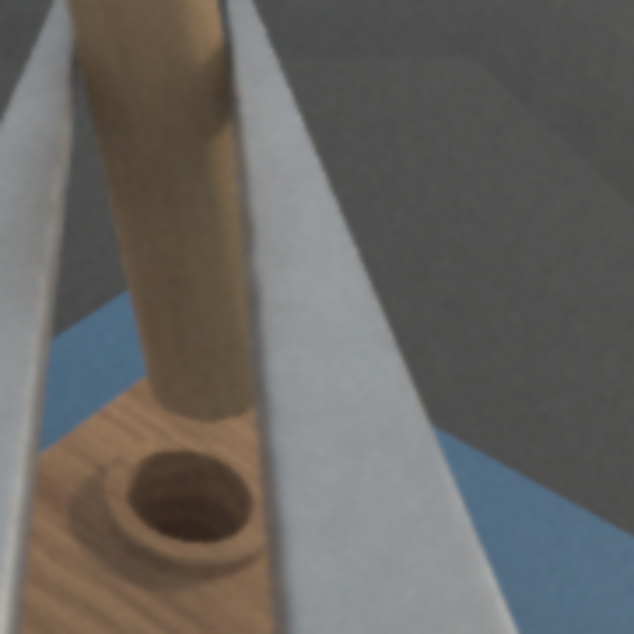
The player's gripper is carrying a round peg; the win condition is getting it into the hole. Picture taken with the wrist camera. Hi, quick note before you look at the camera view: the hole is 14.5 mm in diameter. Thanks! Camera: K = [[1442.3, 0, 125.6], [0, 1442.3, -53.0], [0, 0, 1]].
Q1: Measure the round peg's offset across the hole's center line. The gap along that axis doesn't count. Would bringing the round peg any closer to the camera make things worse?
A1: Yes
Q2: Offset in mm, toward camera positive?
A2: 2.4 mm
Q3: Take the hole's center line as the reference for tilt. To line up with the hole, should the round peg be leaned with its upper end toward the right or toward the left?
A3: Its upper end should be leaned toward the right.
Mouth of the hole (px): [189, 494]
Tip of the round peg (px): [217, 385]
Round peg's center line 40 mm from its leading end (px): [149, 45]
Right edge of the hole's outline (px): [253, 509]
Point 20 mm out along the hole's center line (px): [216, 347]
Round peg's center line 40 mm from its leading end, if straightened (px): [280, 45]
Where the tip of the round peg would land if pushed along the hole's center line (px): [193, 511]
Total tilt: 18°
